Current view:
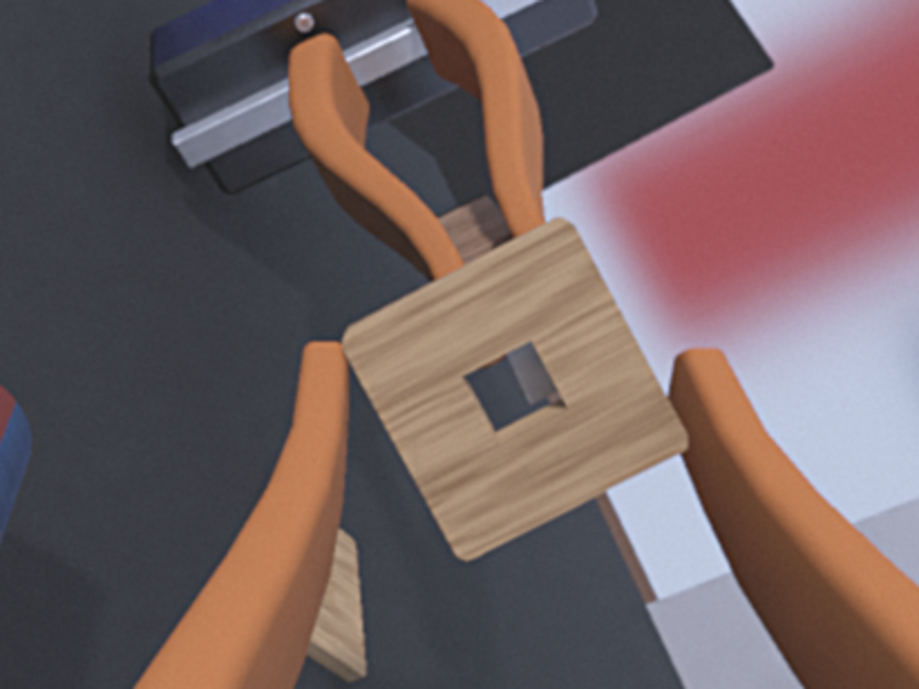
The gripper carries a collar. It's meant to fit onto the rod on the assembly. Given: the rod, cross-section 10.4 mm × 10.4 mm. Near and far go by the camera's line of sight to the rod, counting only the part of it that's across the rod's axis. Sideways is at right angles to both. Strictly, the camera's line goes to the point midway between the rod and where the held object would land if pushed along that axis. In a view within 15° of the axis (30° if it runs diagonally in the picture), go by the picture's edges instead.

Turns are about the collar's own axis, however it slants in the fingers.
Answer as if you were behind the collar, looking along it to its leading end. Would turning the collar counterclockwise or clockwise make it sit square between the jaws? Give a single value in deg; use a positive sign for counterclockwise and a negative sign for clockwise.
-29
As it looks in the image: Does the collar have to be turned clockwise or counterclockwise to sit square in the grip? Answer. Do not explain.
clockwise
